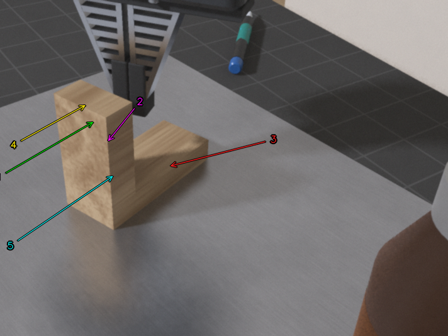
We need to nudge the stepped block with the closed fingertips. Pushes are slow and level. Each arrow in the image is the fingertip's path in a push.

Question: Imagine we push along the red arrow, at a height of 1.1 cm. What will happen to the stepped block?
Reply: It slides, and turns counterclockwise by about 20° (seen from above).
